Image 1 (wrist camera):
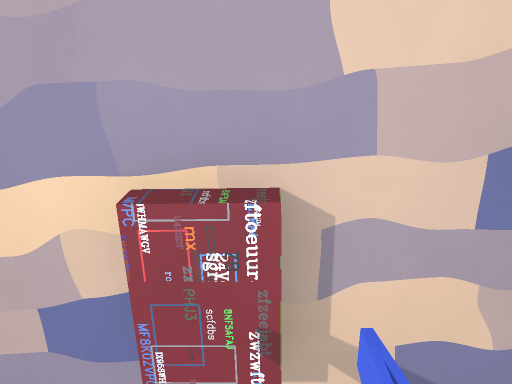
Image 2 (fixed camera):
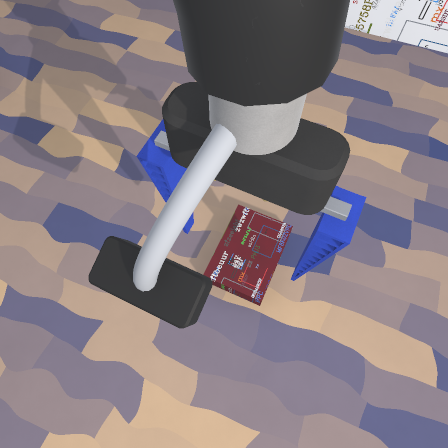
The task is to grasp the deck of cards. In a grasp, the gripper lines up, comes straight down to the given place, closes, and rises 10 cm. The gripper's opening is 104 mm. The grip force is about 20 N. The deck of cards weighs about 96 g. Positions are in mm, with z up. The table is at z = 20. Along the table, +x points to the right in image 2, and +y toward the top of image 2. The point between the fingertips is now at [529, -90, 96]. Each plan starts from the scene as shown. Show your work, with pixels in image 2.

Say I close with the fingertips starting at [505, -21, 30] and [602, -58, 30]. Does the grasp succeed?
Open fingertips: [216, 217] and [302, 246]
Their height above the table: 10 mm
Way in: clear.
The fingers overlap it by 9 mm from their tips.
Width at the pads: 67 mm
Once gripped, the pads press on it head-on.
Weight: about 96 g
Center of mass: [248, 253], 29 mm horizontally from the middle of where it's gripped
The pads can hold that.
Answer: Yes.

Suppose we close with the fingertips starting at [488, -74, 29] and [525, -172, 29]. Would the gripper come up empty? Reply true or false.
Open fingertips: [200, 260] and [234, 352]
Their height above the table: 9 mm
Way in: clear.
The fingers overlap it by 9 mm from their tips.
They only catch its edge, so the first finger pushes it aside.
Answer: true
